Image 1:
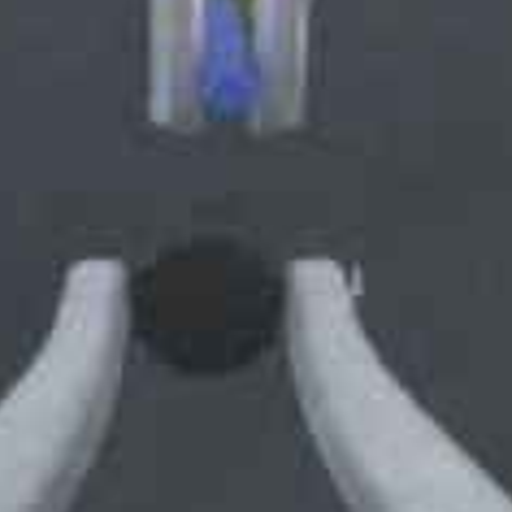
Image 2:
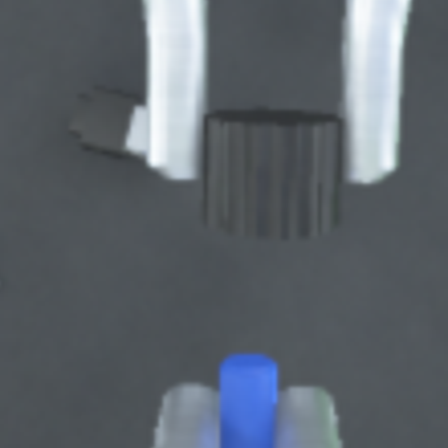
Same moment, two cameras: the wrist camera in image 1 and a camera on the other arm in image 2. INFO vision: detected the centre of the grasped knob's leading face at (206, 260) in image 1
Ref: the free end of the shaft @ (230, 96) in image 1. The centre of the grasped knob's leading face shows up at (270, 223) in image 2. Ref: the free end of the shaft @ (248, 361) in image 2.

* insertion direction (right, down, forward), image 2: [-0.01, 0.99, 0.12]
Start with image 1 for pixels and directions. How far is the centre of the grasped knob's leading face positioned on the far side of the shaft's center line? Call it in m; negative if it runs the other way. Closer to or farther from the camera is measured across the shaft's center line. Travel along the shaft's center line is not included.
0.0180
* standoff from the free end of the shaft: 0.0132 m
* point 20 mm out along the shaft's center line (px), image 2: (250, 200)
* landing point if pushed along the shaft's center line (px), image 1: (205, 222)
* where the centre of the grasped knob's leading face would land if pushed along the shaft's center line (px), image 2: (269, 315)
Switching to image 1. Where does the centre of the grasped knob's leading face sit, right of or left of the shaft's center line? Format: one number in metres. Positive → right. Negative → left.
-0.0047
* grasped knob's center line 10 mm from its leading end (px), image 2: (272, 150)
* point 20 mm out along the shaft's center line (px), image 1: (236, 141)
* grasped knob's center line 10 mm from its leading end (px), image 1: (206, 293)
